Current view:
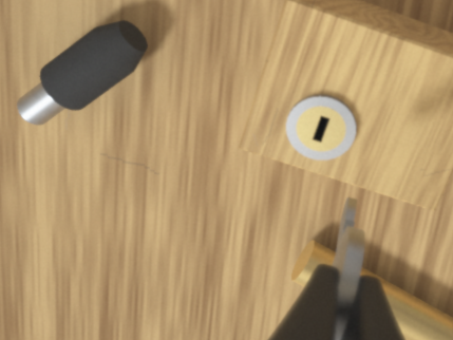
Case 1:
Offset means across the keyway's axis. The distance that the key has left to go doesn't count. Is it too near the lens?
No

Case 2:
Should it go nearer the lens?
Yes

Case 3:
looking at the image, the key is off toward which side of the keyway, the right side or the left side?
the right side

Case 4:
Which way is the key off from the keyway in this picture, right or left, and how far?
Right, 9 mm

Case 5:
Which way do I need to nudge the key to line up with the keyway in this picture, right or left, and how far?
Left, 9 mm

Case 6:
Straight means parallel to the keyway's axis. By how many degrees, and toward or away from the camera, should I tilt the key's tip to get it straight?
2.2 degrees, toward the camera.

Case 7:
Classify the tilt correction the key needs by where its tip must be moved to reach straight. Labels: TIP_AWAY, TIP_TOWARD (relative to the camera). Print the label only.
TIP_TOWARD
